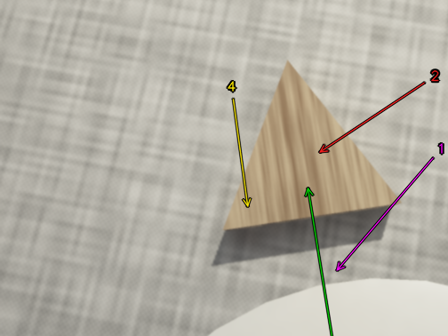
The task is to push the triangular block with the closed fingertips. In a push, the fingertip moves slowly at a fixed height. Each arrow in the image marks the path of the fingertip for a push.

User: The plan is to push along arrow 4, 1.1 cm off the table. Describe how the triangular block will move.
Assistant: It slides, and turns counterclockwise by about 20° (seen from above).

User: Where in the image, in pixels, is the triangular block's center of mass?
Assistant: (303, 165)

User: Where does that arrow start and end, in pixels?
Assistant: From (233, 98) to (247, 206)
